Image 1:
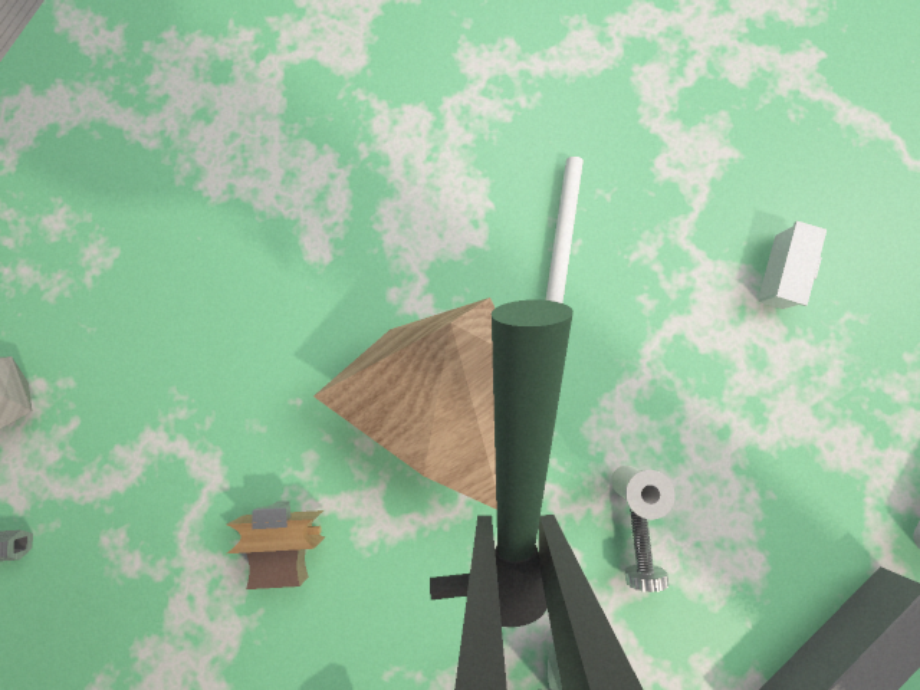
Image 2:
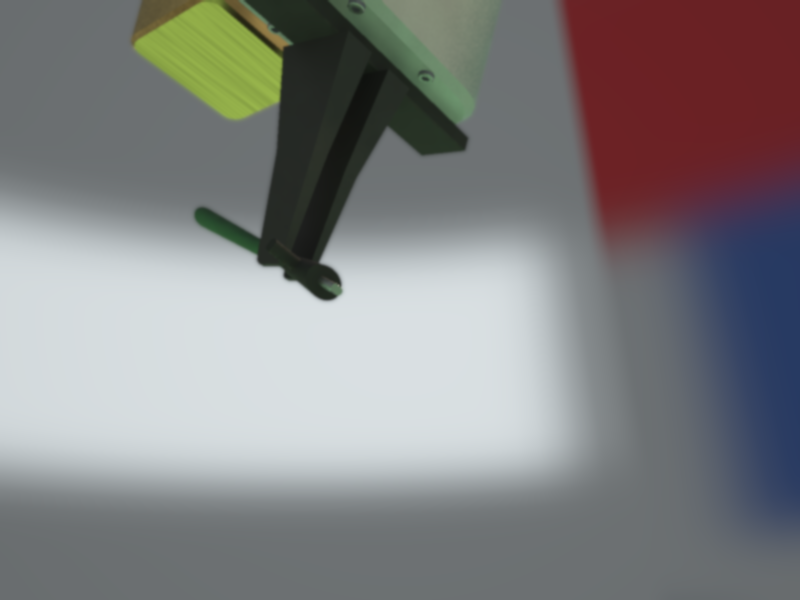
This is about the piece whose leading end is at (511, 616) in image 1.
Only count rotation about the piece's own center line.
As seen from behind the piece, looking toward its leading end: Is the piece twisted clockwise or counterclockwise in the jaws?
counterclockwise
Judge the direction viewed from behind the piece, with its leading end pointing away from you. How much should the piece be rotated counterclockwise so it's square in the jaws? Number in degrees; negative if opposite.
-6
